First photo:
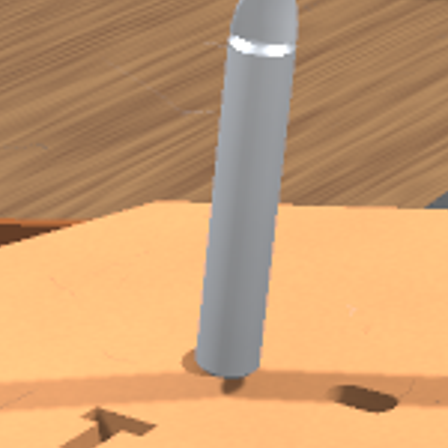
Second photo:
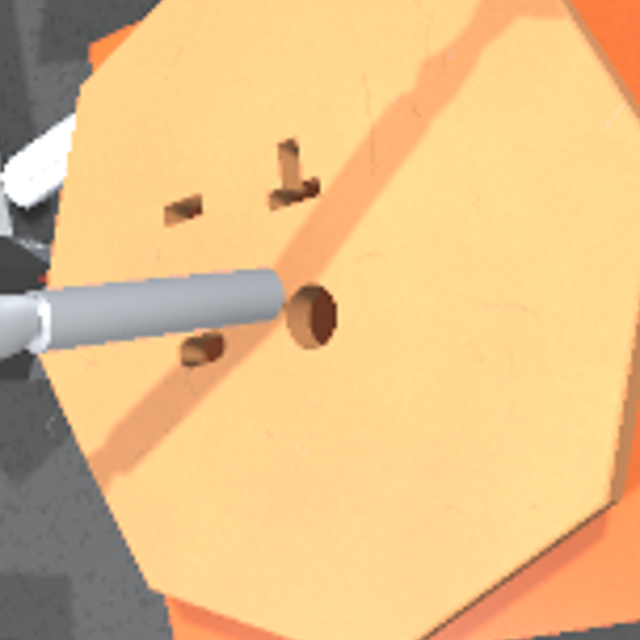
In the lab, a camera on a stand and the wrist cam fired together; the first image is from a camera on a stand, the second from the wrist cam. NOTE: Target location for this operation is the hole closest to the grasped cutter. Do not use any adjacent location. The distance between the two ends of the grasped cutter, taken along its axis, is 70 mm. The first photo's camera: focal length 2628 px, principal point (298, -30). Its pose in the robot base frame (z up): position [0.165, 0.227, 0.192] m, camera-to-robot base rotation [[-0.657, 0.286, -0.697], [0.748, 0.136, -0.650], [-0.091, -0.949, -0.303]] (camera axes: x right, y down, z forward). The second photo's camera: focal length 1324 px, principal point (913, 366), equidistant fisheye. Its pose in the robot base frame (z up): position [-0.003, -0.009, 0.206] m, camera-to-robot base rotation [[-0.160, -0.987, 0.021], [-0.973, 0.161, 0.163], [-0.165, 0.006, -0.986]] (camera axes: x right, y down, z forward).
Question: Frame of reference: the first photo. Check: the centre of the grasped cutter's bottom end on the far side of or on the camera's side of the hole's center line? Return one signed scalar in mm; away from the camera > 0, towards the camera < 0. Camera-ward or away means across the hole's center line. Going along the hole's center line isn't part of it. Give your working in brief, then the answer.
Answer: The first photo: leading end at (227, 365), hole at (219, 358)
The second photo: leading end at (269, 294), hole at (311, 316)
Let g be the gap along the axis, d the offset away from the first photo's camera, and s the offset to the right in the first photo
s ≈ 0.6 mm
In the first photo it looks -0.7 mm out along the axis: 0.9 g + 0.44 d = -0.7
In the second photo it looks 4.7 mm out along the axis: 0.58 g - 0.69 d + 0.43 s = 4.7
Solving: g = 1.7 mm, d = -5.0 mm
Final answer: -5.0
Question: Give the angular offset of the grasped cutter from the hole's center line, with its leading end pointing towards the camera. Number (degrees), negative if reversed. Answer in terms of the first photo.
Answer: -4
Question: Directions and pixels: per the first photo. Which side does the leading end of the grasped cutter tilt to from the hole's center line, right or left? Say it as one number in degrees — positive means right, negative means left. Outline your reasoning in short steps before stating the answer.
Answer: Leading end at (227, 365)
30 mm back along its center line: (261, 50)
If it were straight, that would be at (191, 43)
The difference has a component of 68.3 px right
At about 11.96 px/mm, that's 68.3 / 11.96 = 5.7 mm
Its back end leans asin(5.7 / 30) = 11° that way, so its leading end points left
Final answer: -11
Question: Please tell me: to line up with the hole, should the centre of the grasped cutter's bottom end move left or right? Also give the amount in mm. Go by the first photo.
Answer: 0.6 mm left
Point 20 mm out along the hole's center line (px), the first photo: (196, 151)
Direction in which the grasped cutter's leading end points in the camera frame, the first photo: [-0.11, 0.93, 0.36]
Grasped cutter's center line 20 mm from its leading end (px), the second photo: (124, 311)
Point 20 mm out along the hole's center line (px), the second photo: (191, 311)
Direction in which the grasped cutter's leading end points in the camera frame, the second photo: [0.33, -0.12, 0.94]
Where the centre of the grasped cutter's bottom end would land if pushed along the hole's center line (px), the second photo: (278, 294)
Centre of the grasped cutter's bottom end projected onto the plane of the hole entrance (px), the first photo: (229, 383)
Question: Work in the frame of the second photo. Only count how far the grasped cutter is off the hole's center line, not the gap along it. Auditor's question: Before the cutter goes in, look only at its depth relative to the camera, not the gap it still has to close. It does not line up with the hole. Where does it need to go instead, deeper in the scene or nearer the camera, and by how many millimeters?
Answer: Nearer the camera, 4.6 mm
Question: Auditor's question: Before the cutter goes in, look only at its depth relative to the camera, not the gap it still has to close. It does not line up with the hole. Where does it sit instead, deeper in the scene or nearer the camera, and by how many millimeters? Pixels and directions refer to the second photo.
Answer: Deeper in the scene, 4.6 mm
